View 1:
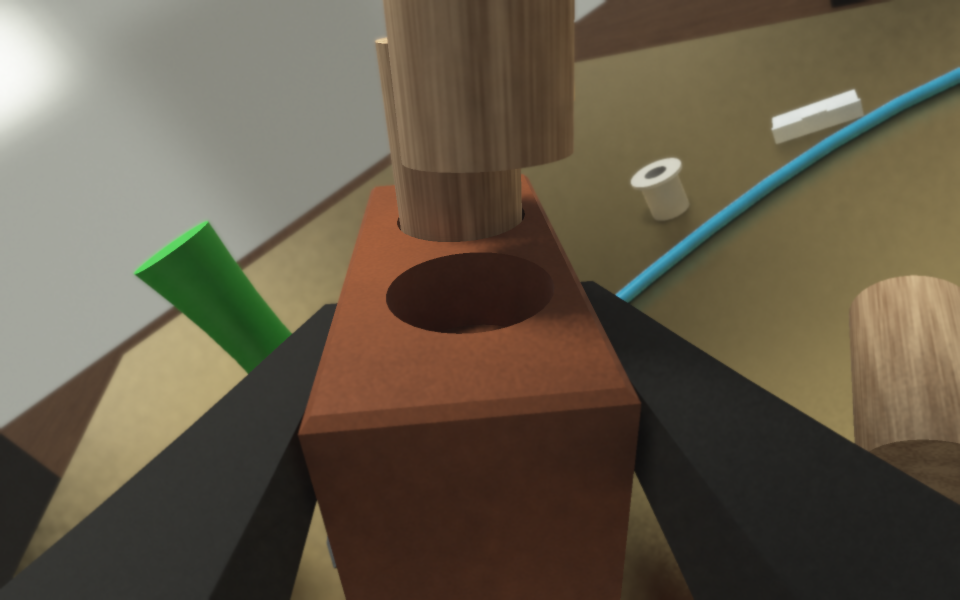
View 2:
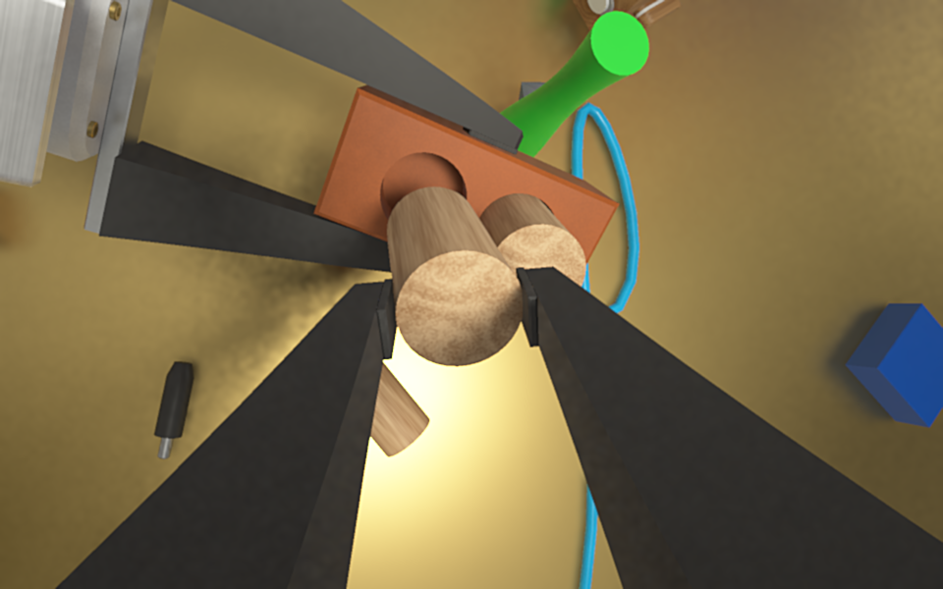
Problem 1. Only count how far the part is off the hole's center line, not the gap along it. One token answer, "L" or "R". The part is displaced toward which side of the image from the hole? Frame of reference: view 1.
R
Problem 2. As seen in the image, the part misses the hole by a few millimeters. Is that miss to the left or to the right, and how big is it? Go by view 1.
To the right, 4.6 mm
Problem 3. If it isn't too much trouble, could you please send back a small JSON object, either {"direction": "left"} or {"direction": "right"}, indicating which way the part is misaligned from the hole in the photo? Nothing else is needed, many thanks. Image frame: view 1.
{"direction": "right"}
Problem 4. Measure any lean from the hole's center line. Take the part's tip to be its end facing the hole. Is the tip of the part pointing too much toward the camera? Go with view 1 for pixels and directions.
Yes
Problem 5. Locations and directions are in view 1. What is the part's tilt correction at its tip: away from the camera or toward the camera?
The tip needs 6° away from the camera.
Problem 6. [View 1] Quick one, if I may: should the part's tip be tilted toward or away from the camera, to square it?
Away
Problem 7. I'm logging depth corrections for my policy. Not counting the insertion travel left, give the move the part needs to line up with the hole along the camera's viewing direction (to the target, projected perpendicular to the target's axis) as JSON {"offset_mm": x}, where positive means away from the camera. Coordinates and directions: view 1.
{"offset_mm": -5.3}
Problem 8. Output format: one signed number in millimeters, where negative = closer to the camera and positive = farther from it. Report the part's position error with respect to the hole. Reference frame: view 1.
5.3
